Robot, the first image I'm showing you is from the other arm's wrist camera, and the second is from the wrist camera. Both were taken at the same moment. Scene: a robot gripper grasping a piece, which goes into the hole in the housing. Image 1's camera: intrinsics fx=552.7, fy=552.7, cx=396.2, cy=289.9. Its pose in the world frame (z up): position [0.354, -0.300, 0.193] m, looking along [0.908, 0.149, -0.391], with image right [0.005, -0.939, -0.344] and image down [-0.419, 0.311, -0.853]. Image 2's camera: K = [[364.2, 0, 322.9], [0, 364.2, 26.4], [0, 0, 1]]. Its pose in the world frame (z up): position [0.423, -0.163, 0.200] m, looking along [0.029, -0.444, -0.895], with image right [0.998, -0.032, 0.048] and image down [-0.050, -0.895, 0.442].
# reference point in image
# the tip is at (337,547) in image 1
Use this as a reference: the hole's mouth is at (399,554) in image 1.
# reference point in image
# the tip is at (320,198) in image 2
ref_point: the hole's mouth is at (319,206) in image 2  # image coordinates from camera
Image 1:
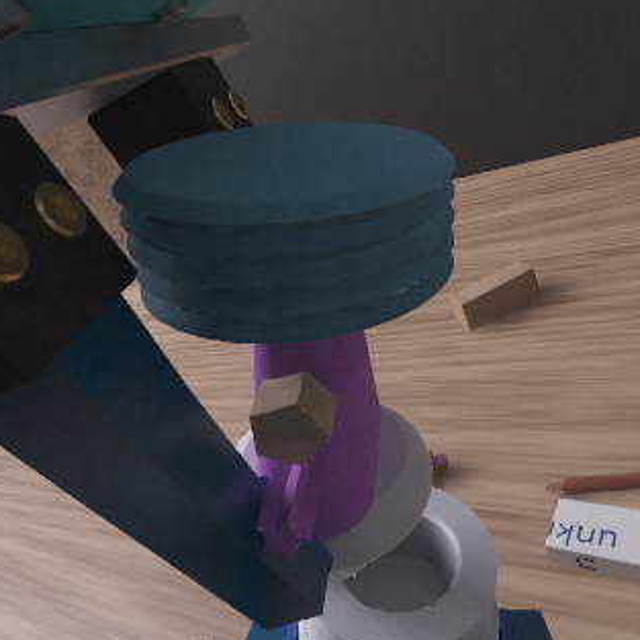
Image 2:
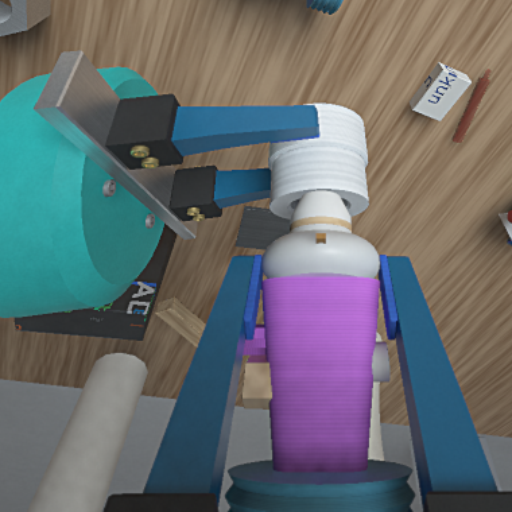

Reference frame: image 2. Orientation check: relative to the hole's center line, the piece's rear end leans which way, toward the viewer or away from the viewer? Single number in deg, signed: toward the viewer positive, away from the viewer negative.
+2
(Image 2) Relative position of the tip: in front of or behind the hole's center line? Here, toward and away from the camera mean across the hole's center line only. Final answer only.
In front
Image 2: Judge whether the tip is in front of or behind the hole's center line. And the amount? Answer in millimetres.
10.8 mm in front
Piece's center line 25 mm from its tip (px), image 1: (323,437)
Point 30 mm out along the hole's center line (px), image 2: (322,319)
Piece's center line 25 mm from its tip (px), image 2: (320,295)
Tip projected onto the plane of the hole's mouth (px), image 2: (320,195)
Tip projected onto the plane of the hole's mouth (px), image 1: (337,550)
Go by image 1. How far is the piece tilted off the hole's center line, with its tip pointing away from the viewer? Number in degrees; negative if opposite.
+2
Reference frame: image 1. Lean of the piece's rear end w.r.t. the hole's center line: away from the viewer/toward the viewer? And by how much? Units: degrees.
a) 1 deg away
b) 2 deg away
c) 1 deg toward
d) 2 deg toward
d
